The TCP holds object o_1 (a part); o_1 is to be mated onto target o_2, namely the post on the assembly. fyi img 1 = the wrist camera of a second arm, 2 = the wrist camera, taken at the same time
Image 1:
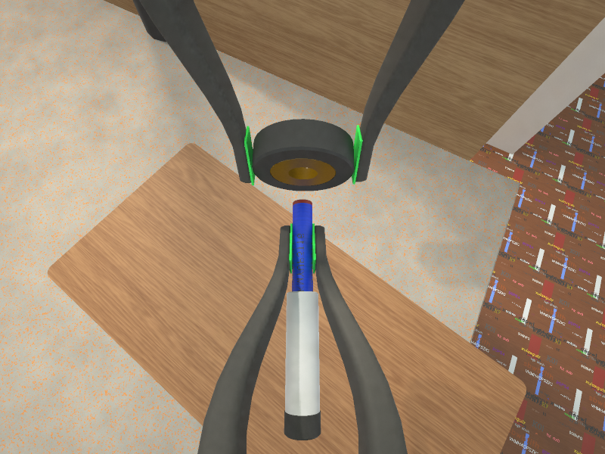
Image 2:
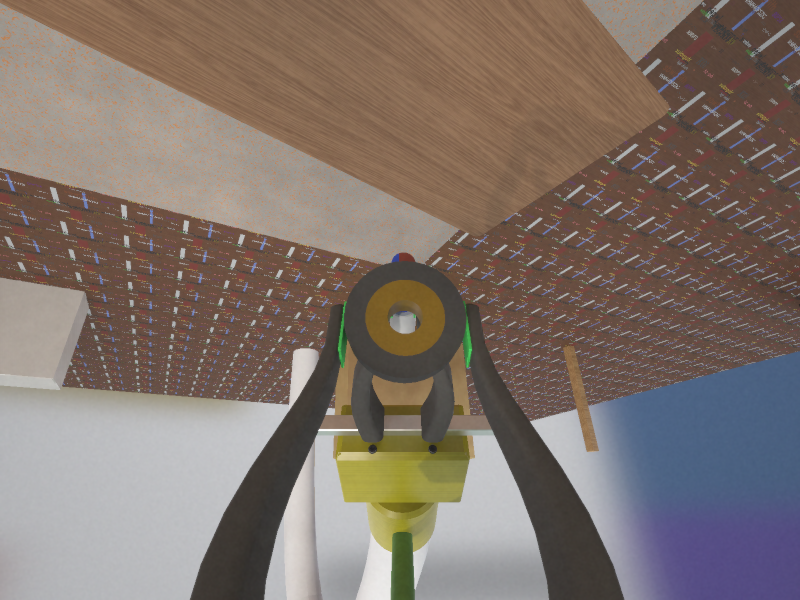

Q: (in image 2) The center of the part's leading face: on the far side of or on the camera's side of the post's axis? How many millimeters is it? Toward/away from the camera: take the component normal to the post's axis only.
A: 26.1 mm to the camera's side
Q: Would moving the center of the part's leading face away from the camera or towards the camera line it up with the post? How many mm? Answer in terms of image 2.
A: 26.1 mm away
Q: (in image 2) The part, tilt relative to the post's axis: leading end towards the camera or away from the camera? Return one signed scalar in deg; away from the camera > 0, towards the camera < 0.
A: 2
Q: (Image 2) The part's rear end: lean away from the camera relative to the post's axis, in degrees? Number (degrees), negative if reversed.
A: -2
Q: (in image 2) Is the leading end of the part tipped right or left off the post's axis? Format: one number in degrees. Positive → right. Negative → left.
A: -1
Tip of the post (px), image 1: (302, 202)
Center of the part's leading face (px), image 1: (302, 173)
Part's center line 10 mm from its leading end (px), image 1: (303, 150)
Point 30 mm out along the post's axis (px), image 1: (302, 146)
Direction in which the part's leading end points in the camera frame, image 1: [-0.02, 0.97, -0.25]
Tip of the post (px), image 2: (403, 262)
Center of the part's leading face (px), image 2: (404, 326)
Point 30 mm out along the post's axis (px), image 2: (404, 218)
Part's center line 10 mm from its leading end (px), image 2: (405, 317)
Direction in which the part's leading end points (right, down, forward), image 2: [-0.02, 0.34, 0.94]
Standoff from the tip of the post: 2.3 mm
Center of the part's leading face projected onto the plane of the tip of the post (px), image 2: (404, 328)
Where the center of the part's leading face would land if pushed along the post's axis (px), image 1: (302, 178)
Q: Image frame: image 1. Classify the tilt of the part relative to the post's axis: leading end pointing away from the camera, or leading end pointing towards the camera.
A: Away
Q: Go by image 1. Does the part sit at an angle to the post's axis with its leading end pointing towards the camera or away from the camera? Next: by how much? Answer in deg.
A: 2 degrees away
